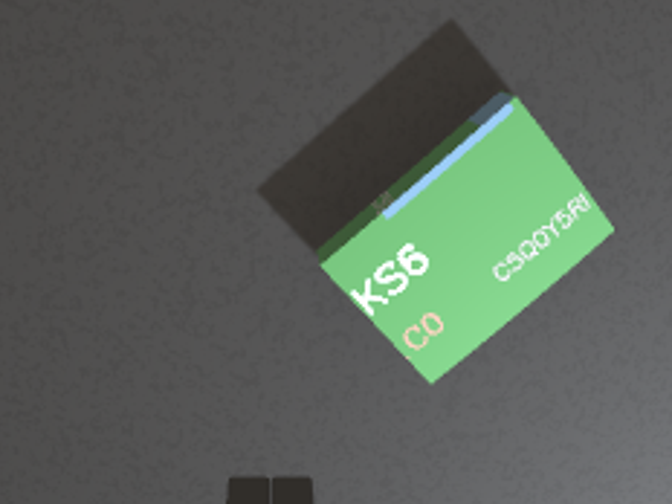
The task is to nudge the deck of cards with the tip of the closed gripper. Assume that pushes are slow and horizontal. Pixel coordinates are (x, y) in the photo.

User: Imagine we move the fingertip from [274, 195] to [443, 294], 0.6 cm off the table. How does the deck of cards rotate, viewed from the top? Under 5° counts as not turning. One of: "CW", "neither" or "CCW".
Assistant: CCW
